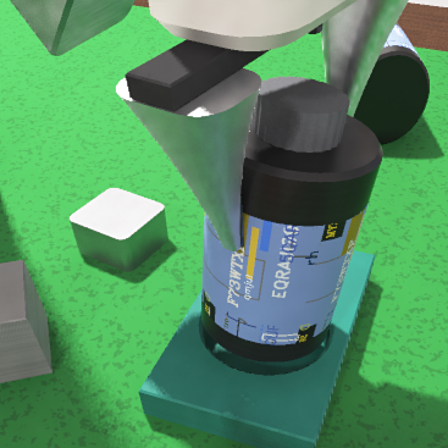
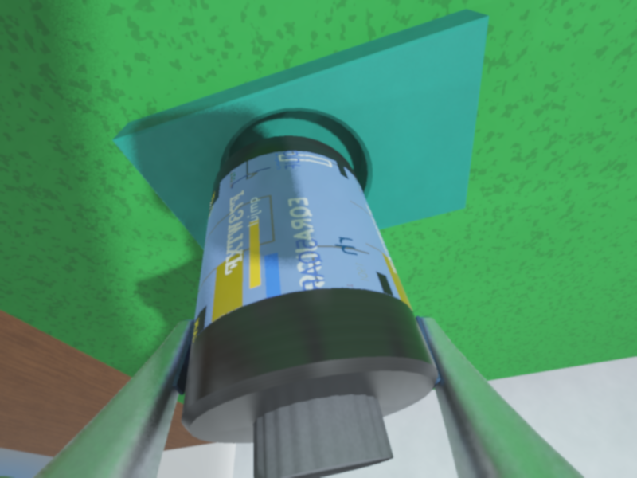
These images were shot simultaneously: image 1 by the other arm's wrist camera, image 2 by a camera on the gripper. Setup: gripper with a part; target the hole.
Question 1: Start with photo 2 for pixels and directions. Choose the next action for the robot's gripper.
Swing the part's rear end 4 degrees to the left and 3 degrees toward the viewer, pivoting on its leading end. Move the part 5.2 mm to the right and 2.2 mm toward the viewer. Then slide it straight in.
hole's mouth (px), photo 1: (266, 324)
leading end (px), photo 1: (264, 319)
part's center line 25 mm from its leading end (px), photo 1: (271, 278)
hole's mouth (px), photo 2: (298, 185)
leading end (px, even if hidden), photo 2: (287, 199)
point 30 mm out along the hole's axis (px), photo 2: (300, 227)
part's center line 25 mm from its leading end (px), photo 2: (292, 239)
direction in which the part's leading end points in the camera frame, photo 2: [-0.16, -0.73, 0.66]
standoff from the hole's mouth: 8.5 mm
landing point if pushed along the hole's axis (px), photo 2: (287, 189)
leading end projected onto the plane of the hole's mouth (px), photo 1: (263, 331)

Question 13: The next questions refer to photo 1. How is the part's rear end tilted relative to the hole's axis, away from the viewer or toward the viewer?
away
